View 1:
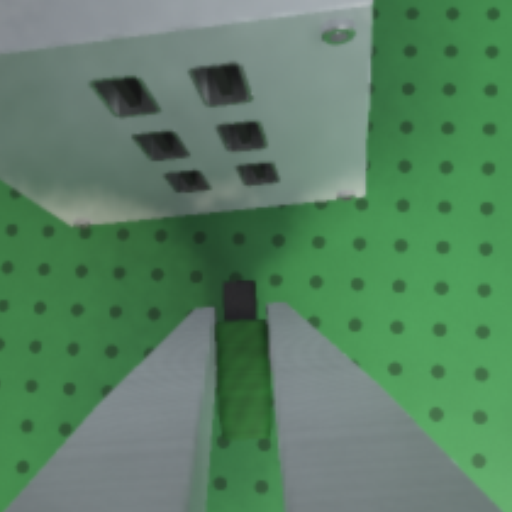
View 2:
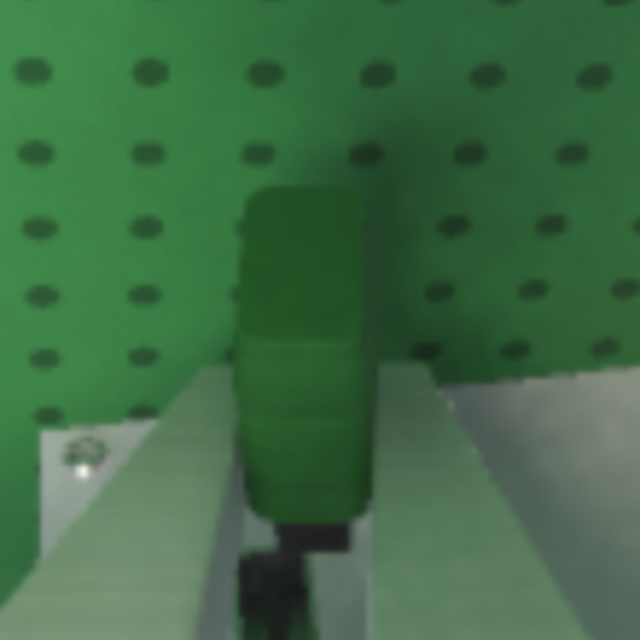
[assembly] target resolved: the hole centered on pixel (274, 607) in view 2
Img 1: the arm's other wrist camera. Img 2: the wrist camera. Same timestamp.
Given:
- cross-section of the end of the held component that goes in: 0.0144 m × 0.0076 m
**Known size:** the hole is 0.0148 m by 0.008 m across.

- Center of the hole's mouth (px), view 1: [258, 174]
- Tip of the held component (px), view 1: [239, 286]
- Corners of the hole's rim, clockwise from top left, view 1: [237, 166], [270, 162], [277, 181], [246, 185]
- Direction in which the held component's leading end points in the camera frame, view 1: [-0.05, -0.99, 0.14]
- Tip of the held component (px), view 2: [316, 492]
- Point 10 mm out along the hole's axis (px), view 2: [268, 562]
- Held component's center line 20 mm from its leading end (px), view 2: [309, 373]
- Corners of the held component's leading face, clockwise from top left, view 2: [281, 433], [354, 433], [352, 553], [275, 553]
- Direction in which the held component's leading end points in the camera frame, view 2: [-0.01, 0.64, 0.77]
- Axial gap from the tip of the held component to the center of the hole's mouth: 28.4 mm
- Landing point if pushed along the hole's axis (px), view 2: [328, 629]
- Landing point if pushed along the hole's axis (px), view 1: [232, 172]
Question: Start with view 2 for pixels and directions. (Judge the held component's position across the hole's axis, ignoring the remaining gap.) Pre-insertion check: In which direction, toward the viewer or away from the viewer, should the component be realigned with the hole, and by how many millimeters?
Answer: Away from the viewer, 3.7 mm
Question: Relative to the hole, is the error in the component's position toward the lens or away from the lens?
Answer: Toward the lens
